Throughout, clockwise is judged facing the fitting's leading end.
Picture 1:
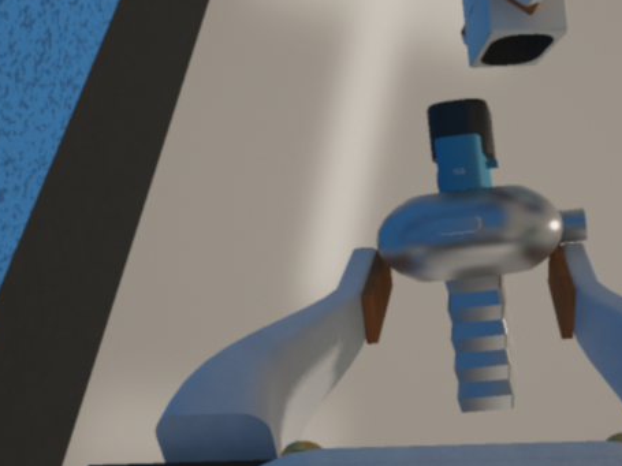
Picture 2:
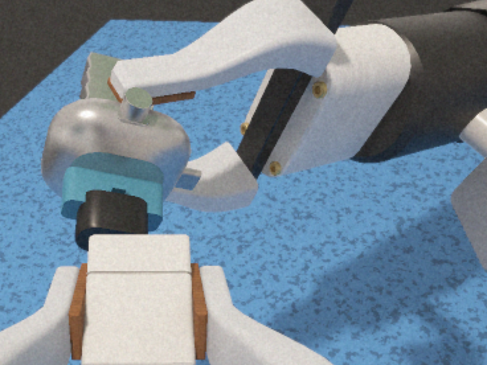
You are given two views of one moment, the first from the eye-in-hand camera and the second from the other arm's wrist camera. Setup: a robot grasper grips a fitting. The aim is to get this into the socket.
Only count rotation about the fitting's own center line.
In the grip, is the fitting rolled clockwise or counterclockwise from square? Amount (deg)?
clockwise, 5.8°
